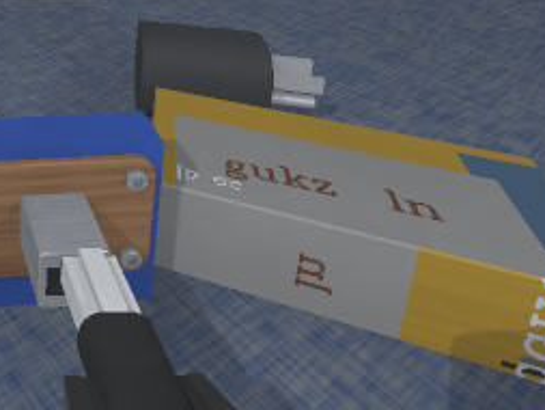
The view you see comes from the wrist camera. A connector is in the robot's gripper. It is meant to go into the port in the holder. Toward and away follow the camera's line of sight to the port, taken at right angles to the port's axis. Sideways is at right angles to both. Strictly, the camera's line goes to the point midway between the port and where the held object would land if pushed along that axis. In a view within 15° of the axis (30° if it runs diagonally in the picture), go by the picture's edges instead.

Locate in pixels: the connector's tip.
[87, 267]
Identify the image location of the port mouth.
[74, 280]
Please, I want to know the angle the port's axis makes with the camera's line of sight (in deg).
50
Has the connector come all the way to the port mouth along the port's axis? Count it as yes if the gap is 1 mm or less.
No
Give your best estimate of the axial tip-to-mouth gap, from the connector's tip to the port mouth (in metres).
0.0030
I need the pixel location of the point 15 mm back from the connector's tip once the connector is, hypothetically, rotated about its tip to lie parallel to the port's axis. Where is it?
[113, 333]
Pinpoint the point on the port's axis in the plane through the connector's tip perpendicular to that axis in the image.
[78, 292]
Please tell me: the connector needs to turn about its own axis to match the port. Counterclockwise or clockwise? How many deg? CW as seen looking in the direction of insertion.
3° counterclockwise
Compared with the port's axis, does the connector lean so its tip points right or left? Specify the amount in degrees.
0°
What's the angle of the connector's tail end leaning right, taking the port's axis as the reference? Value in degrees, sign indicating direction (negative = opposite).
0
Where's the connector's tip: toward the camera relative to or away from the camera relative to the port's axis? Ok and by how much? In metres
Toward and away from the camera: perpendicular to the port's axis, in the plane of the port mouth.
0.0061 m toward
